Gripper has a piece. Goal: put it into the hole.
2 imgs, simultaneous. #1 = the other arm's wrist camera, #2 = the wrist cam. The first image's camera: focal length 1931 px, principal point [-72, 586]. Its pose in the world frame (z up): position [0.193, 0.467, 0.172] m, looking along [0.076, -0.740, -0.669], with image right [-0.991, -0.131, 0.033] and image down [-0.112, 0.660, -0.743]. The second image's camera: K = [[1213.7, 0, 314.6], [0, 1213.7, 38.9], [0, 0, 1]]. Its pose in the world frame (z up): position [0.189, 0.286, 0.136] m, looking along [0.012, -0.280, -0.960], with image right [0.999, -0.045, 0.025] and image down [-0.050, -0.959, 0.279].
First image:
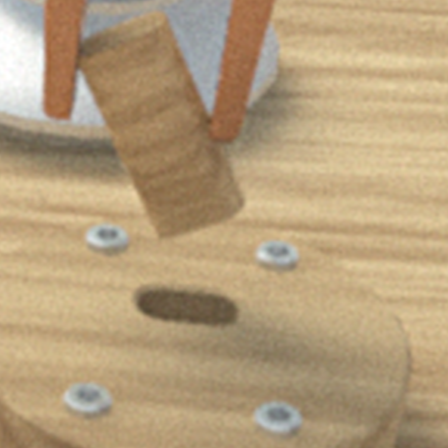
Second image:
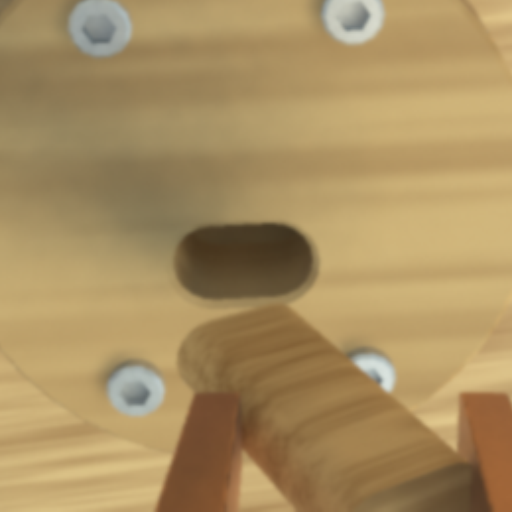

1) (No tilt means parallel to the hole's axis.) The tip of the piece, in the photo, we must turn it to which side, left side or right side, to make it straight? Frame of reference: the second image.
right

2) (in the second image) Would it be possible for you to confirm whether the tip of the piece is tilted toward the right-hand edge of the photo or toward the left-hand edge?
It is tilted toward the left-hand edge.

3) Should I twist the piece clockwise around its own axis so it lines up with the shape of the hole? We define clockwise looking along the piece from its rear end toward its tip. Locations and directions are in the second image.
No

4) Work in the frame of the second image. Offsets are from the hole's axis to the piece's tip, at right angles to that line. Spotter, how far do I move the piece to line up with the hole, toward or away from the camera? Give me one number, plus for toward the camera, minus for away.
+2.0 mm

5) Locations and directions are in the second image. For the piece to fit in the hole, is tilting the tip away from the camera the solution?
No

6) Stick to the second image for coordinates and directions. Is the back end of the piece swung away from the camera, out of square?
No
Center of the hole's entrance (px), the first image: [188, 303]
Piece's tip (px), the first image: [200, 217]
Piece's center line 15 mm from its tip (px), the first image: [161, 128]
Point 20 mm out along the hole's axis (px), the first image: [206, 183]
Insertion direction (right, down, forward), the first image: [-0.03, 0.74, 0.67]
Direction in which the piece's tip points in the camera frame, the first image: [0.44, 0.72, 0.54]
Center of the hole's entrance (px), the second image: [242, 264]
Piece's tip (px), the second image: [240, 345]
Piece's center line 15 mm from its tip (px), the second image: [316, 421]
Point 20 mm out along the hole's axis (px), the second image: [236, 363]
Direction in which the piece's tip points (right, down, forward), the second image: [-0.50, -0.24, 0.83]
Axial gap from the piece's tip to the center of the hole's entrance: 13.4 mm
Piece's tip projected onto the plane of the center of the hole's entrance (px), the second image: [244, 281]
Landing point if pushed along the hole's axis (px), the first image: [189, 296]
